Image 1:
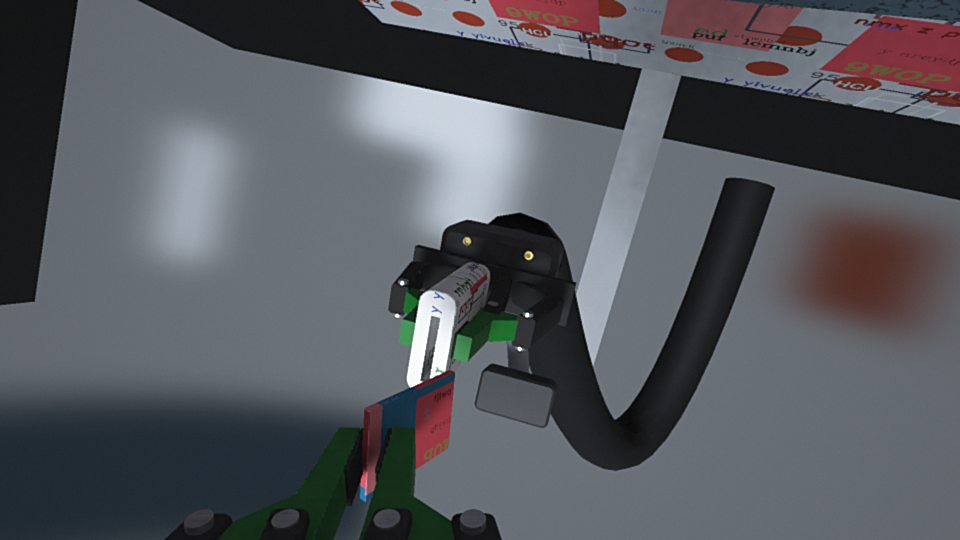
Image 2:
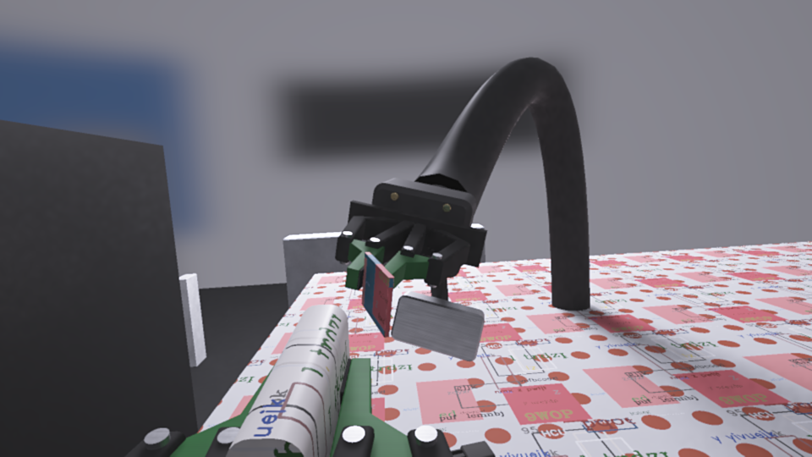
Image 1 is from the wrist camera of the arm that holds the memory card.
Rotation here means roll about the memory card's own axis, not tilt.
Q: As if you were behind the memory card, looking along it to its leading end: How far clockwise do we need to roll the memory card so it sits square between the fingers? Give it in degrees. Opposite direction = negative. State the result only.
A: -6.3
